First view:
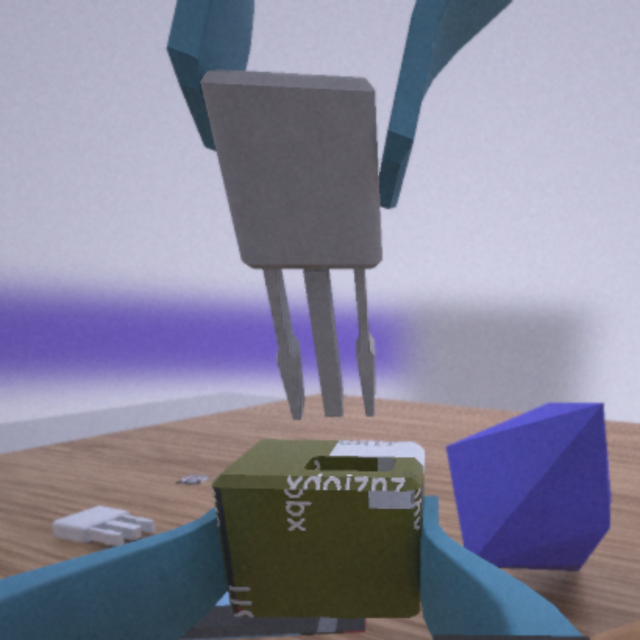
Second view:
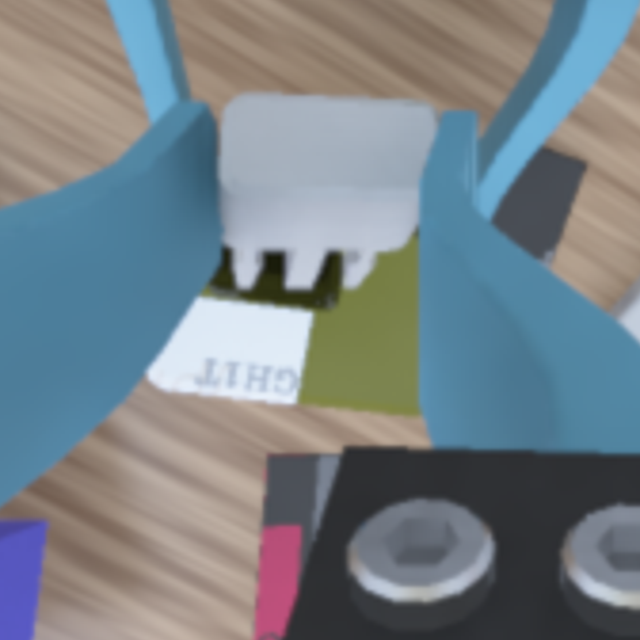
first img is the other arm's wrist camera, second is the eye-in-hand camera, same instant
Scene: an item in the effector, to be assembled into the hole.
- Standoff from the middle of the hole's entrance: 13 mm
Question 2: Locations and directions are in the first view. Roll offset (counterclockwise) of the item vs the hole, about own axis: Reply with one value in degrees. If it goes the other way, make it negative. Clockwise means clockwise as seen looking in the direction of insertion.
8
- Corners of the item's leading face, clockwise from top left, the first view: (296, 398), (373, 395), (374, 416), (292, 420)
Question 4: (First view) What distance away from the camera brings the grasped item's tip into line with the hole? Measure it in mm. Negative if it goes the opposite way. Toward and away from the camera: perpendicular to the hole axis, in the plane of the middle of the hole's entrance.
4
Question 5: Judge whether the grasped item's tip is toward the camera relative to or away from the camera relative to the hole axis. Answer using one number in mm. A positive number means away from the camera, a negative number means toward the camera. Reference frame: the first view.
-4
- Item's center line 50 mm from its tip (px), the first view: (291, 76)
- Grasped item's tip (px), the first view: (334, 407)
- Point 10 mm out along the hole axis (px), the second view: (277, 284)
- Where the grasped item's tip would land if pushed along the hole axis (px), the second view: (297, 247)
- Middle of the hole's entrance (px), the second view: (278, 272)
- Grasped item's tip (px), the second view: (298, 260)
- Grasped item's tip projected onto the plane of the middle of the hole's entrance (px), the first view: (338, 469)
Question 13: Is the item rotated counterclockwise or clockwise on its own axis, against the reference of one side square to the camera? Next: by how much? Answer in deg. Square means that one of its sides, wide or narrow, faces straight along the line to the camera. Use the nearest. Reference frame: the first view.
Clockwise, 6°
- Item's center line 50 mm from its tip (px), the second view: (336, 145)
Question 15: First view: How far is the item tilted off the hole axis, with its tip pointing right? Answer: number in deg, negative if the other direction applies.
3
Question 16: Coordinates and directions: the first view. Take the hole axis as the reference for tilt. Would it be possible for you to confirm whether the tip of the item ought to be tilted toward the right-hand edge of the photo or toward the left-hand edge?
It ought to be tilted toward the left-hand edge.
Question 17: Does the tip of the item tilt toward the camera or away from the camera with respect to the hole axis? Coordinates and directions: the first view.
Away
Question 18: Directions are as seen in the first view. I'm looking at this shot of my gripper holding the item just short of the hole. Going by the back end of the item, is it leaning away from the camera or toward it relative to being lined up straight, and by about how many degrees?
Toward the camera, 20°
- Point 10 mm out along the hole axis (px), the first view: (349, 417)
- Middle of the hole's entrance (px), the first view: (351, 463)
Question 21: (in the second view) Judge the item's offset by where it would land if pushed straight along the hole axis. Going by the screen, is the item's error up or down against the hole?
The error is up on the screen.
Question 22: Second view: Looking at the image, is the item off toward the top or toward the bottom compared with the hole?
It's off toward the top of the image.
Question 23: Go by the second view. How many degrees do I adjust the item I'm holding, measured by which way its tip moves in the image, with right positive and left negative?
3°
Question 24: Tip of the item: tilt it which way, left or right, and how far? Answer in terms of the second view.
3° to the right
